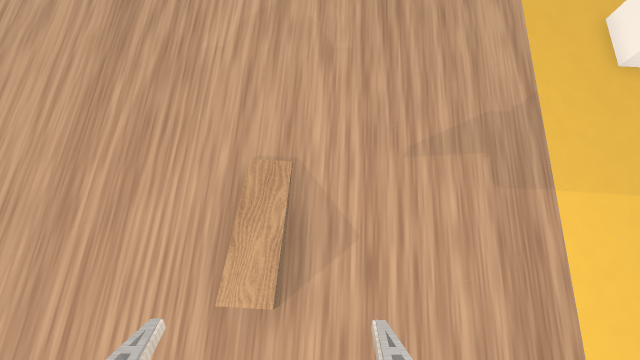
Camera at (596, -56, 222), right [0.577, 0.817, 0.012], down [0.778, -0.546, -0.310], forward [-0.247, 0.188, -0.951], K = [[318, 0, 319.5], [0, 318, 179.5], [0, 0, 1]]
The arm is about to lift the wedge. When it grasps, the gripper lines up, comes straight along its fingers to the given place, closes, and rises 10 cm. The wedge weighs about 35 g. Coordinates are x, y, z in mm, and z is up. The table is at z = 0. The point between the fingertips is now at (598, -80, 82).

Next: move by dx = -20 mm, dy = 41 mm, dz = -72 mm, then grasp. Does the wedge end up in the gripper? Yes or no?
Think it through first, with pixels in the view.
Open fingertips: (257, 243) and (383, 244)
Their height above the table: 9 mm
Way in: a finger hits the wedge at (241, 281).
Answer: No

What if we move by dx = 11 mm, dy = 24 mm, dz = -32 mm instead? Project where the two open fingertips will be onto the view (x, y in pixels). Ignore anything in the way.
(247, 304) and (412, 305)

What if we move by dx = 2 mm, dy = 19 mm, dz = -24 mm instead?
(225, 296) and (397, 297)
